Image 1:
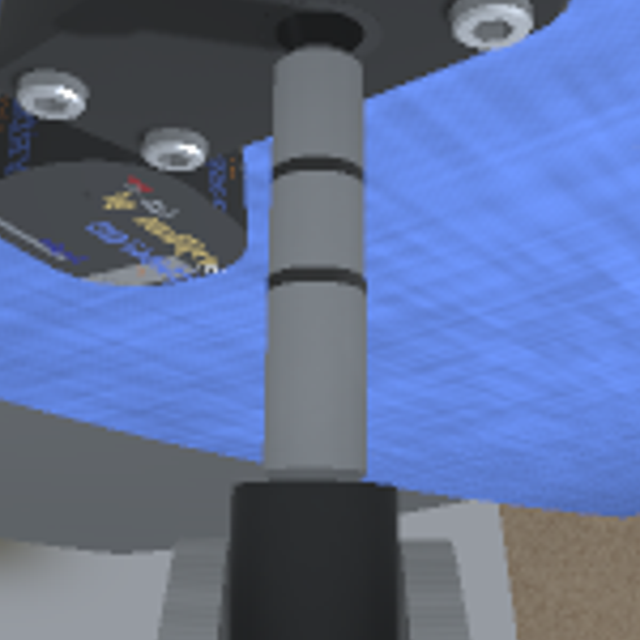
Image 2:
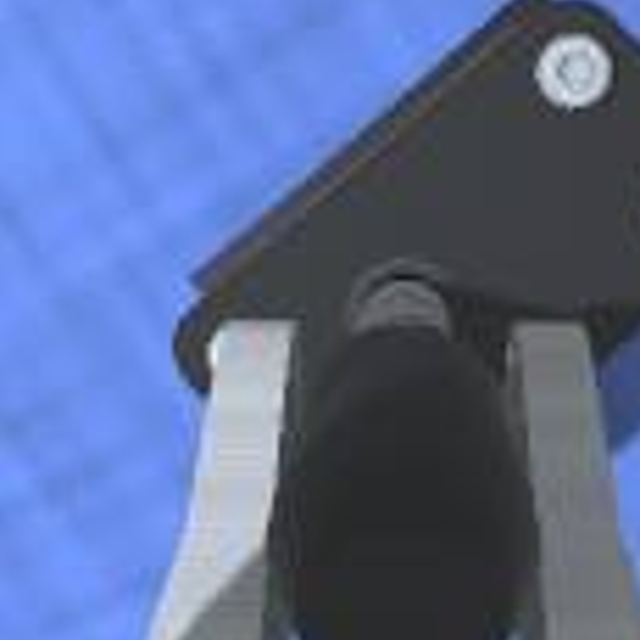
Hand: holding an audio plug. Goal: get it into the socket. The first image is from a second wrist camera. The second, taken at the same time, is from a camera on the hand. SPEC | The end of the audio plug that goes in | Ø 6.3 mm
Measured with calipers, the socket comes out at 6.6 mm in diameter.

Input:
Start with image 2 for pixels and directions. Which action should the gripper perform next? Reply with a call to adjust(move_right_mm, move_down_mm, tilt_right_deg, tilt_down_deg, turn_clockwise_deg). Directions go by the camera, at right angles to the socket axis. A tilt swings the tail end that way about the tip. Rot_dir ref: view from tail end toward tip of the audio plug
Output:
adjust(0.0, 0.0, 0, 0, 0)
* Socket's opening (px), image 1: (319, 34)
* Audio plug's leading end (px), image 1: (319, 60)
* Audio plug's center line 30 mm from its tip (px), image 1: (314, 488)
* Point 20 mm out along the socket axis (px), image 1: (316, 300)
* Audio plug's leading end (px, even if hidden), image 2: (404, 318)
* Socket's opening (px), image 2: (404, 313)
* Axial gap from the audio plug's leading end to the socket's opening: 2.2 mm
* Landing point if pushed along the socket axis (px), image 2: (404, 313)
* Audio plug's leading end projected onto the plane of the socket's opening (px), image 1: (319, 34)
